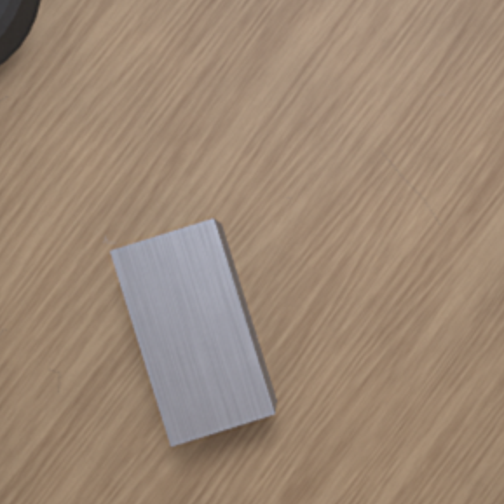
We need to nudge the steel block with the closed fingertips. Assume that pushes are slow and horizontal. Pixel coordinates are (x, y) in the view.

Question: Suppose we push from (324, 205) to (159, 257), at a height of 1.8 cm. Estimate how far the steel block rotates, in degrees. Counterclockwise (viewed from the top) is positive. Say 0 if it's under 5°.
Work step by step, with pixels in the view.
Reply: In the view, it goes mostly left.
The center of mass is at (197, 329).
The push's line passes above the center of mass.
Pushing left, above the center of mass, turns it counterclockwise.
Answer: 36
